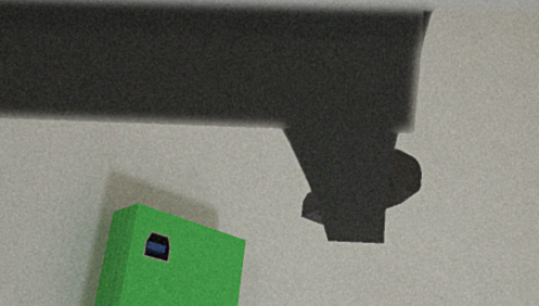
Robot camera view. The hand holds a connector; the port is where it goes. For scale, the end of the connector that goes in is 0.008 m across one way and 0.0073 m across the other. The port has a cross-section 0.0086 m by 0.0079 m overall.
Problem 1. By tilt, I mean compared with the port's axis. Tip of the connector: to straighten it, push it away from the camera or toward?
Toward
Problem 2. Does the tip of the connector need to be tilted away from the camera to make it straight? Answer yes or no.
no
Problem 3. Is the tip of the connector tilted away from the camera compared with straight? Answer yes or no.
yes
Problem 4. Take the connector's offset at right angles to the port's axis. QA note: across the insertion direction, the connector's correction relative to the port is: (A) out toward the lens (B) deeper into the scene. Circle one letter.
A
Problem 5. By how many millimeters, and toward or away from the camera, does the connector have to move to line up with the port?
4.3 mm toward the camera.
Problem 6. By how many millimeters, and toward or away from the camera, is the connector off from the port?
4.3 mm away from the camera.
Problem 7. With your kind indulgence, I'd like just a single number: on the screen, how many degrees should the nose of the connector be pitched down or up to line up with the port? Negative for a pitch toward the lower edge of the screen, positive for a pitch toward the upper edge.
+6°
